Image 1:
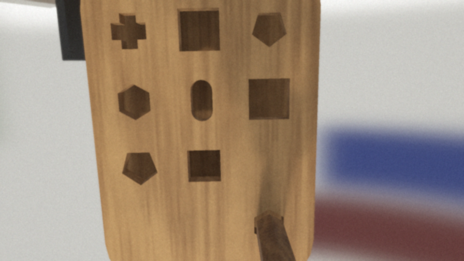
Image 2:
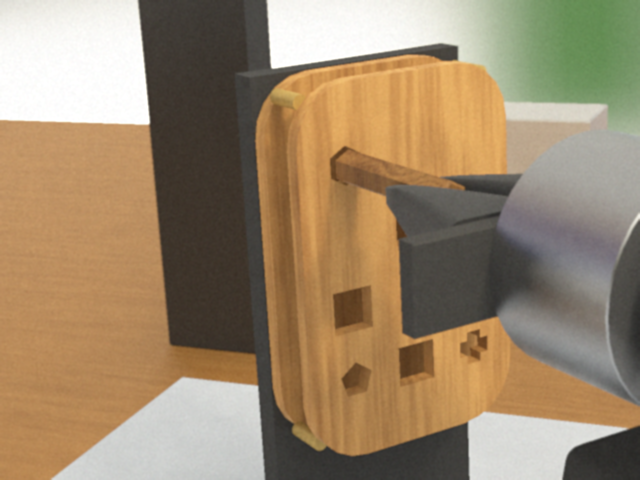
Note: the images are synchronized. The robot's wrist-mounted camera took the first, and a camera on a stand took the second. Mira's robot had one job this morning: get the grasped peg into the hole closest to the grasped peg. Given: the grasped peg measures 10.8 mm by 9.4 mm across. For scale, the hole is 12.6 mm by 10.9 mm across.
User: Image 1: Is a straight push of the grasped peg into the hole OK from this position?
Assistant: Yes. It's lined up and straight, so push it straight in.
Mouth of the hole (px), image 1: [268, 225]
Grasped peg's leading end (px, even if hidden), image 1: [269, 227]
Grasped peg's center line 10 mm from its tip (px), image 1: [272, 241]
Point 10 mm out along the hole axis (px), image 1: [272, 239]
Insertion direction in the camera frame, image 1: [0.00, -0.20, 0.98]
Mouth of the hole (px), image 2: [345, 165]
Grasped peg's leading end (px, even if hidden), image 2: [348, 166]
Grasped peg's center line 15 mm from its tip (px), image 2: [375, 175]
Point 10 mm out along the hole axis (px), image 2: [363, 171]
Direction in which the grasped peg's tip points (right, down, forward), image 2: [-0.51, -0.22, 0.83]
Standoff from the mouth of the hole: 1 mm
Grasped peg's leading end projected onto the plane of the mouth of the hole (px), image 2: [345, 165]
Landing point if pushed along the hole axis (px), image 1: [268, 225]
